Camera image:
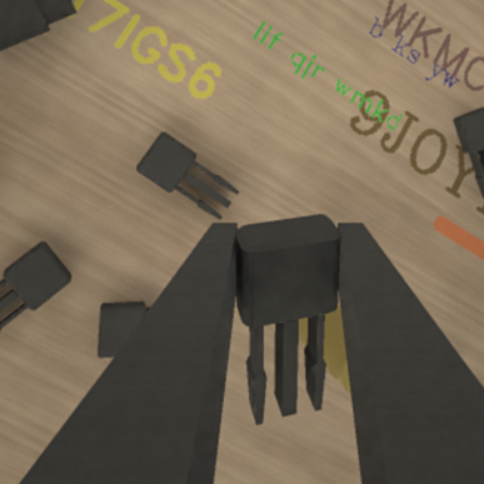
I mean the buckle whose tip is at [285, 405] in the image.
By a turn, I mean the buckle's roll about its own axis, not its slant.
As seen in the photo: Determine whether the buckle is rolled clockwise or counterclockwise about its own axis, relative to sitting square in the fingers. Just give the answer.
Counterclockwise
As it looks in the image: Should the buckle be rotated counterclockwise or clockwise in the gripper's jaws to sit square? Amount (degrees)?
Clockwise, 17°
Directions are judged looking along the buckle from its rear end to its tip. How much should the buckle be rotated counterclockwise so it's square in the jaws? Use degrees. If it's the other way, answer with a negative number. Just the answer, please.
-17
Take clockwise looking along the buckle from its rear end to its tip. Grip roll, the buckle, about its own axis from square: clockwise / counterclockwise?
Counterclockwise
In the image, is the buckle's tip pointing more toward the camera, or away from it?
Away
